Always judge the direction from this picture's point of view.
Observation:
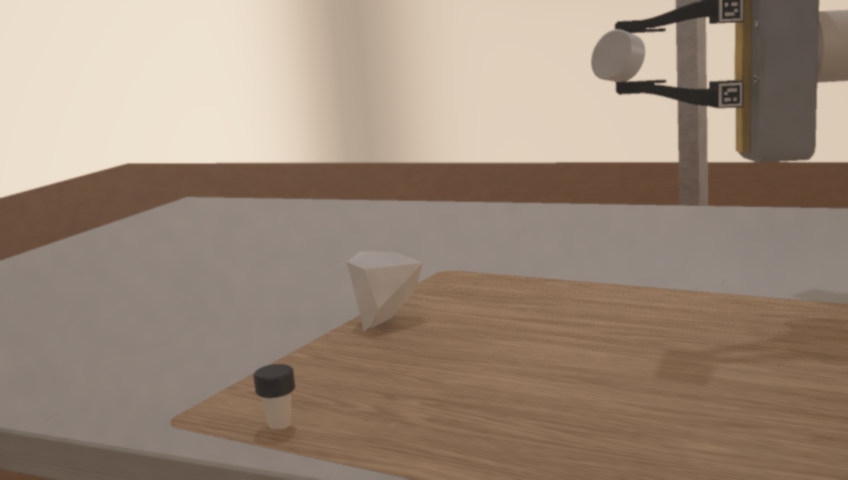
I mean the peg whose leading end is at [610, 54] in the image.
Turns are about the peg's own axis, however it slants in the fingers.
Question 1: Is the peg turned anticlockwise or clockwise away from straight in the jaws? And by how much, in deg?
clockwise, 27°
